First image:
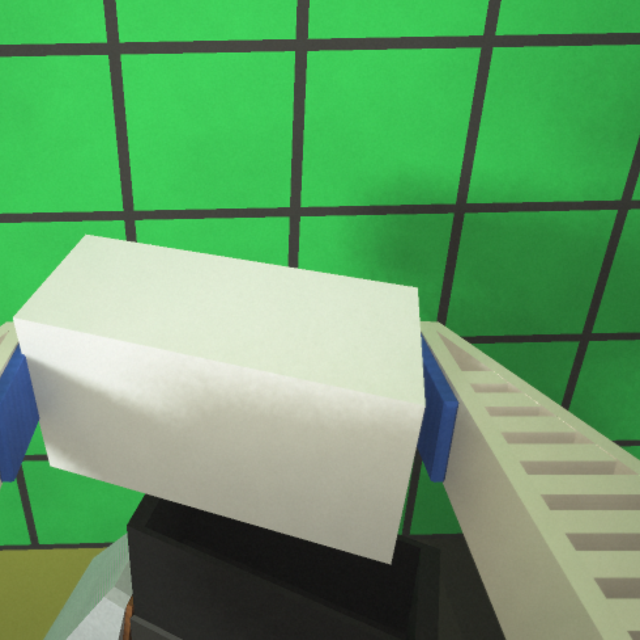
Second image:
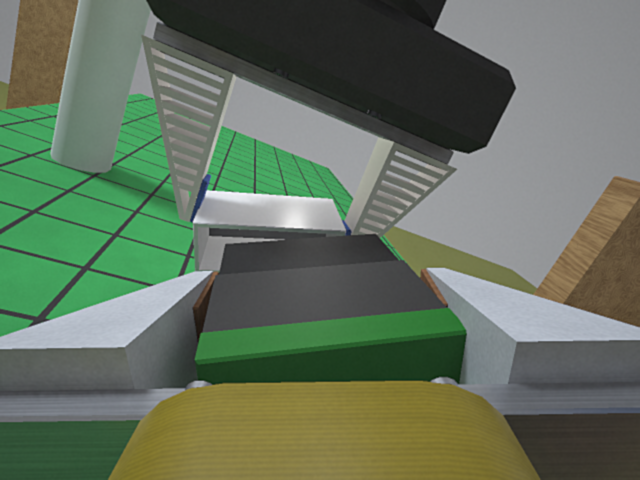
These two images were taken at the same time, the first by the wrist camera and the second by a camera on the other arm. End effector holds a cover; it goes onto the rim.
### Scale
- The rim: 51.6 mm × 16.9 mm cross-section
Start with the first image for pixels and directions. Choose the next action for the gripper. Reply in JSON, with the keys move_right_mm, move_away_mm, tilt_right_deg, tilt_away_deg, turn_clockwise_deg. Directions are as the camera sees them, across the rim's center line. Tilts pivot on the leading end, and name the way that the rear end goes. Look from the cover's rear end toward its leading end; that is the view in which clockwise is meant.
{"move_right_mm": 10.0, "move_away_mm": -4.8, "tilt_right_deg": 0, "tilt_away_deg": 7, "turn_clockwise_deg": 7}
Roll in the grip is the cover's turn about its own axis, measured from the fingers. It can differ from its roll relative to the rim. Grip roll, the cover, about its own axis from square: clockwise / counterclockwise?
Clockwise
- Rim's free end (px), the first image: [280, 537]
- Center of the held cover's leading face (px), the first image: [224, 450]
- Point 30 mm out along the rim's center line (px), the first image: [286, 400]
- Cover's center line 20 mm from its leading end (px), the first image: [222, 368]
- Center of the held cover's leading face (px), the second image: [270, 252]
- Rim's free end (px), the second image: [303, 261]
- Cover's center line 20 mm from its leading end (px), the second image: [269, 229]
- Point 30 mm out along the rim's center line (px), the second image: [295, 232]
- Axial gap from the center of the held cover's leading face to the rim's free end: 14 mm
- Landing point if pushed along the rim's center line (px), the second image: [271, 267]
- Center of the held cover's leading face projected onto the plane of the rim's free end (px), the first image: [224, 507]
